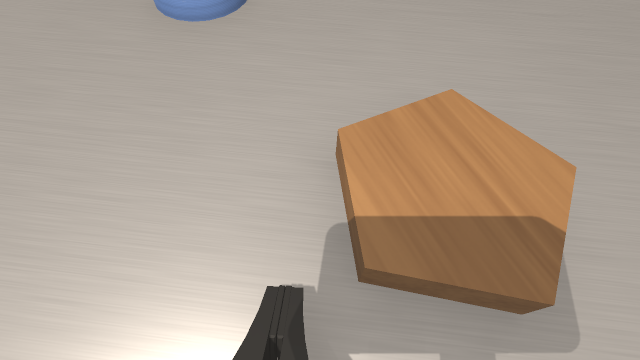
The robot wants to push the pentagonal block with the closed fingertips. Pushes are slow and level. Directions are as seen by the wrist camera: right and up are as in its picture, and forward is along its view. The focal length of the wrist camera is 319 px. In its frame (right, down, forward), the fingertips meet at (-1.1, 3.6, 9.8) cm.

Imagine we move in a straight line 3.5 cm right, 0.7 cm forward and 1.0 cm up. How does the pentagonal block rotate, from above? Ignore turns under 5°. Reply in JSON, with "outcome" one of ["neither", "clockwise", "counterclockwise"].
{"outcome": "counterclockwise"}
